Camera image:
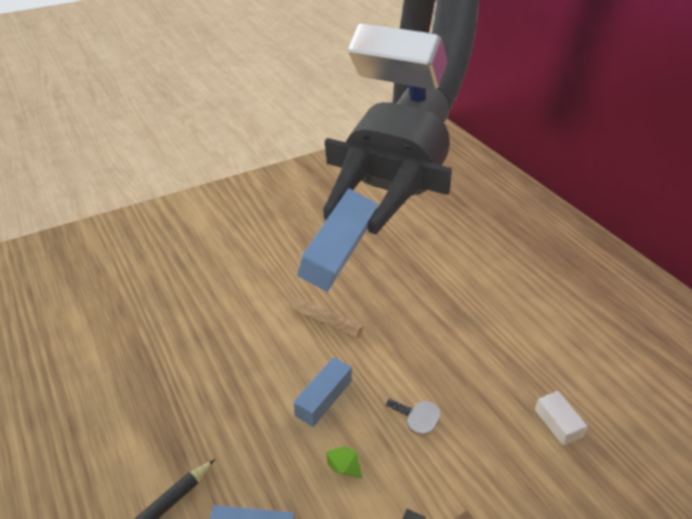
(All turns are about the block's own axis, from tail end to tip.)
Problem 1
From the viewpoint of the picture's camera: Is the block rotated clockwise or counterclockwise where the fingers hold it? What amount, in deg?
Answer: 17.5° clockwise
